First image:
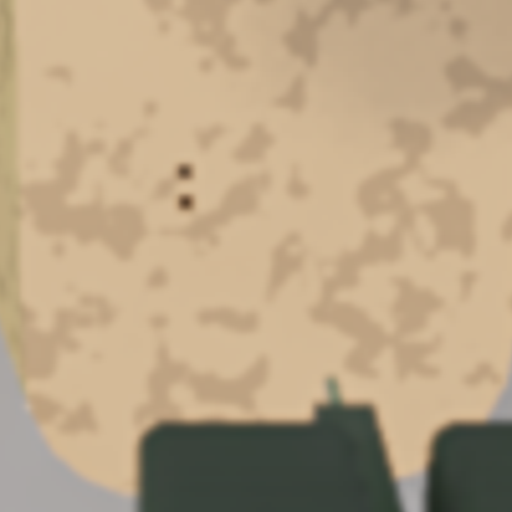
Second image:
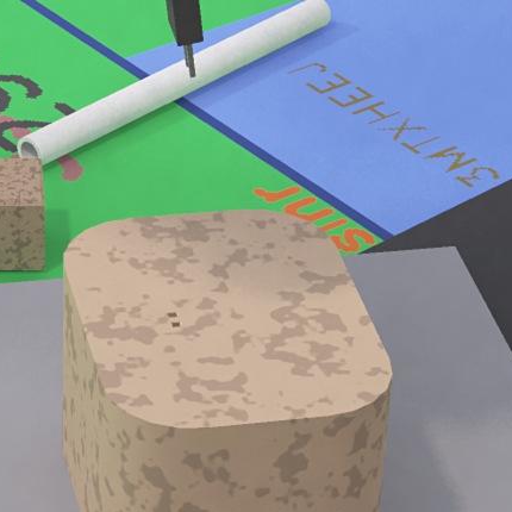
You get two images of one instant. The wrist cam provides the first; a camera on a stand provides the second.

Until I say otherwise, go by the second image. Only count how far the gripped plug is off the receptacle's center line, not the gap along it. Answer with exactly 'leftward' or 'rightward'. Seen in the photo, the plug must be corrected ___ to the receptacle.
leftward

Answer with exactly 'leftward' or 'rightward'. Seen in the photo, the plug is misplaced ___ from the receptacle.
rightward

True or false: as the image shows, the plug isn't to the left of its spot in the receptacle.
True

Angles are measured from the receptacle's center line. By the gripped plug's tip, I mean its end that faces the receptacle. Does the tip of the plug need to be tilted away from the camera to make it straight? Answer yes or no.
no

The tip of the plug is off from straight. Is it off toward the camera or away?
away

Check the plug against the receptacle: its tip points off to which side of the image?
Right

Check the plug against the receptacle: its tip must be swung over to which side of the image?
Left

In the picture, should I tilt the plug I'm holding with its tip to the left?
Yes

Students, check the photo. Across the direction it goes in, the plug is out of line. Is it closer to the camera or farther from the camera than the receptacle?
Closer
